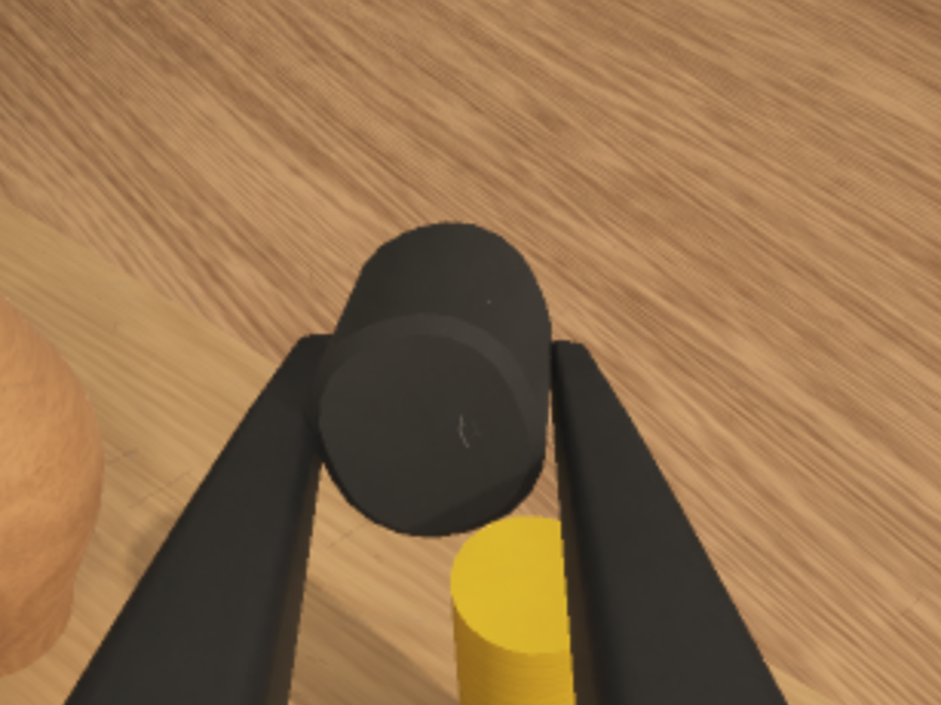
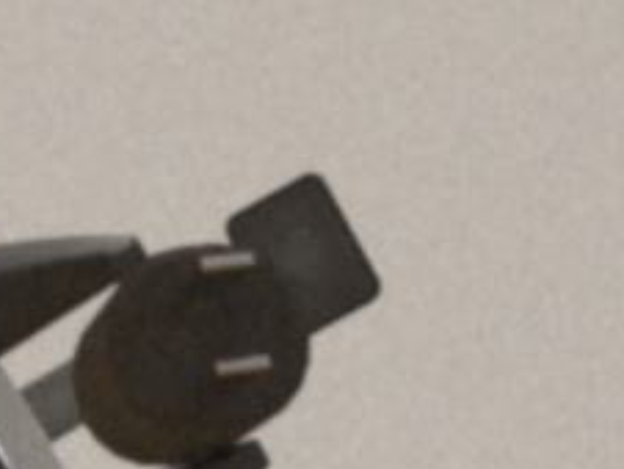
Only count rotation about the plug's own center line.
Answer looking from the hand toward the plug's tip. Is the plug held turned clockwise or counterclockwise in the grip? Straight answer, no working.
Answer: counterclockwise
